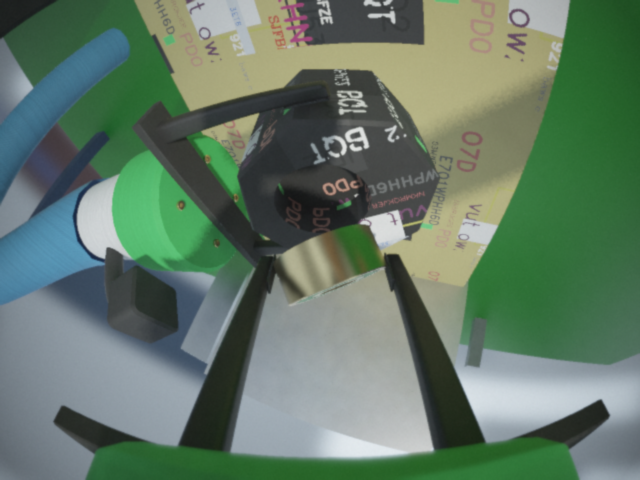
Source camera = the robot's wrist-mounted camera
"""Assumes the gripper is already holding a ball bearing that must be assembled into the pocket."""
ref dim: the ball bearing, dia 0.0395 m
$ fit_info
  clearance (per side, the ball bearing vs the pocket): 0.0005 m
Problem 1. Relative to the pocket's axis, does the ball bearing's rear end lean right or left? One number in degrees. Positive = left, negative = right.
-21.7

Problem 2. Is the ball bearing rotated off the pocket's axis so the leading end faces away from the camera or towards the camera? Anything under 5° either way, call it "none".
towards

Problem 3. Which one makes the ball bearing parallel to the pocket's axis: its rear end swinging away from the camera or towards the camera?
towards

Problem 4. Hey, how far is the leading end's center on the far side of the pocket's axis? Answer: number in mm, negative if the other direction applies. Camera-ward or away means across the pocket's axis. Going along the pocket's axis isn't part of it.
+4.1
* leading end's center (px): (322, 247)
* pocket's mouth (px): (322, 203)
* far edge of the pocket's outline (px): (322, 233)
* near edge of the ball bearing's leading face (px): (331, 230)
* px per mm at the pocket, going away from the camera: 1.7
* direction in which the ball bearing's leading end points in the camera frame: [-0.37, -0.90, 0.22]
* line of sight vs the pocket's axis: 45.9°
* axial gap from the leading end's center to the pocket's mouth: 19.5 mm
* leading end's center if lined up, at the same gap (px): (322, 241)
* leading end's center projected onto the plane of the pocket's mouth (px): (322, 209)
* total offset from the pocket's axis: 4.1 mm
